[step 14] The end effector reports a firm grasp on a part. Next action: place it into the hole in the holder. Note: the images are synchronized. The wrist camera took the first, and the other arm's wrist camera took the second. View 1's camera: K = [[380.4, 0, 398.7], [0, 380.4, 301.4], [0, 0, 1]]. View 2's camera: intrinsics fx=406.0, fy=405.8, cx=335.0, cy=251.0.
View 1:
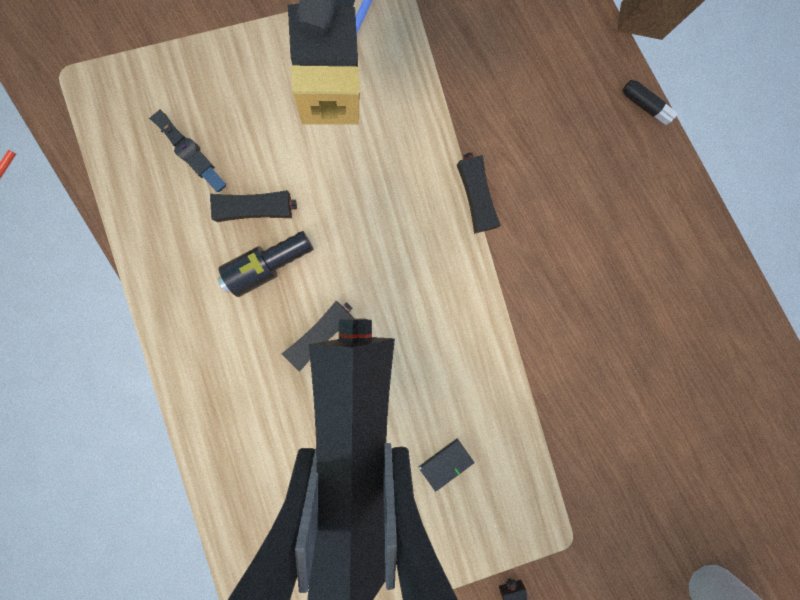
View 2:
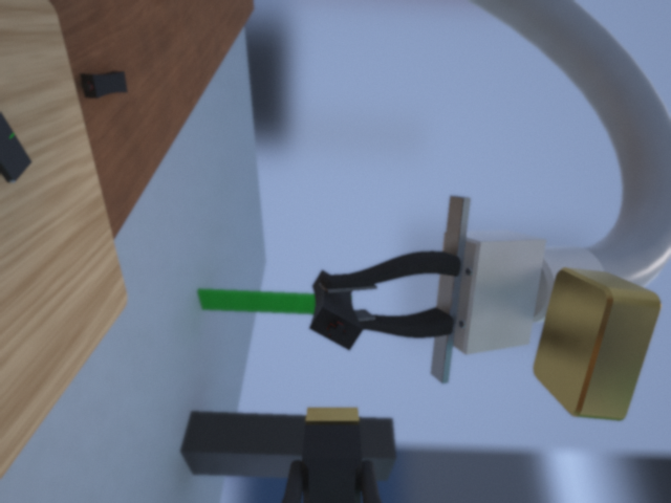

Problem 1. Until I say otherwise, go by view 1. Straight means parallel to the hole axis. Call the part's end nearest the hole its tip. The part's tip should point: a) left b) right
a
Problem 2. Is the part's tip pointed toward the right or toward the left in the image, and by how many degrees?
Toward the right, 4°
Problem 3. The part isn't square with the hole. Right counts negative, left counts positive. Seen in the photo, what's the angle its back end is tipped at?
4°
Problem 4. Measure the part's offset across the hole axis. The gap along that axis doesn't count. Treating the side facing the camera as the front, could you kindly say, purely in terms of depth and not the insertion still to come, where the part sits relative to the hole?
In front of it
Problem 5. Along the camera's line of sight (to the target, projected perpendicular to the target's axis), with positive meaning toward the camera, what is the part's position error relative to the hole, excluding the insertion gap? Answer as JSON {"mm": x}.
{"mm": 1.6}
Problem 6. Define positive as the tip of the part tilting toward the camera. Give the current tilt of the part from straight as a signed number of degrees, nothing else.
2
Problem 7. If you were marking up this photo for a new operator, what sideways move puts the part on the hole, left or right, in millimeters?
Left, 4.0 mm
